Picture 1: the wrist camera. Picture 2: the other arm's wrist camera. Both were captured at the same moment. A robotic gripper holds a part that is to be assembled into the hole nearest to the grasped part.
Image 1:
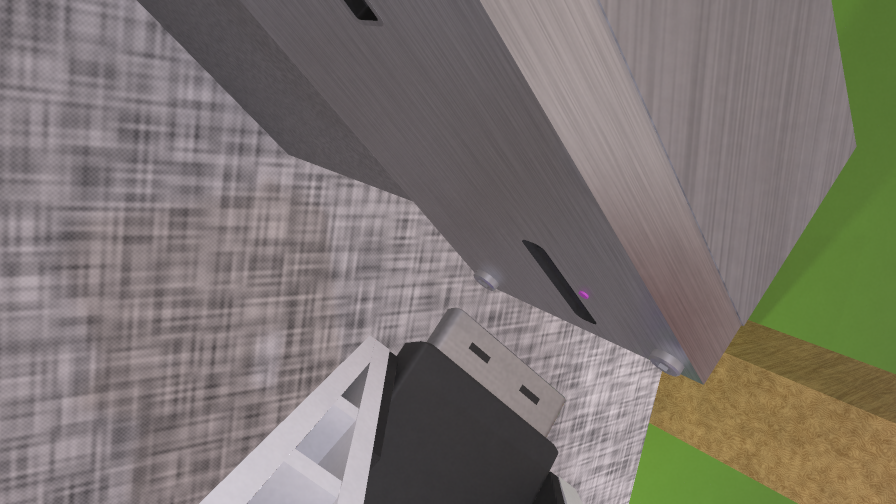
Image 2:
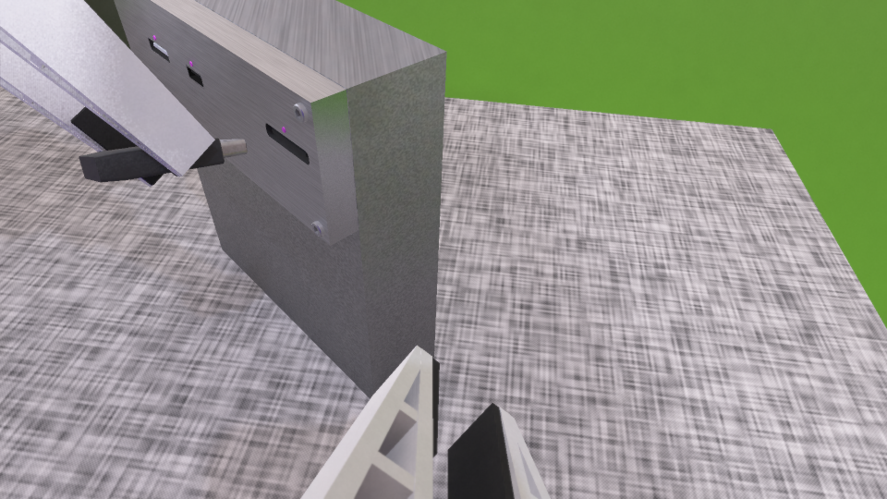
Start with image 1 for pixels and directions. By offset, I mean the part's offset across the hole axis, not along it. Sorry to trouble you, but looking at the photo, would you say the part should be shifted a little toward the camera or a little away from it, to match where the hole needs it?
away
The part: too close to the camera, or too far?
Too close
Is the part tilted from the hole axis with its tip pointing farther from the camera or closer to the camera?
farther
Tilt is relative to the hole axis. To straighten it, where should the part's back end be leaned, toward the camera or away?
It should be leaned away from the camera.
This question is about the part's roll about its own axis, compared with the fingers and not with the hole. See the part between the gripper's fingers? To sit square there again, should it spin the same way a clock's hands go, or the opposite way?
It should spin the opposite way to a clock's hands, by 7°.
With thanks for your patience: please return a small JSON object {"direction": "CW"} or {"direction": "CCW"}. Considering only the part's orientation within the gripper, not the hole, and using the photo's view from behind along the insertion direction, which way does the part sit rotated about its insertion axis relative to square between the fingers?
{"direction": "CW"}
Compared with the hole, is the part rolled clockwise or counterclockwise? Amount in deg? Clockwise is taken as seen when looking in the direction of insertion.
26 degrees counterclockwise
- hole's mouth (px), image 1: (561, 284)
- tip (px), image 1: (508, 355)
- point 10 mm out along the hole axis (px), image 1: (531, 326)
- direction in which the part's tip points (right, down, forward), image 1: [0.51, -0.75, 0.41]
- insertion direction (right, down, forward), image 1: [0.59, -0.77, 0.22]
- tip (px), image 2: (231, 146)
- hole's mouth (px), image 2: (286, 143)
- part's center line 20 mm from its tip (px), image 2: (170, 156)
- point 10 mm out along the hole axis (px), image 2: (262, 153)
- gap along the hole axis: 18 mm
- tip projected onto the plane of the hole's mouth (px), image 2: (277, 129)
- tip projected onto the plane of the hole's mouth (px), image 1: (565, 275)
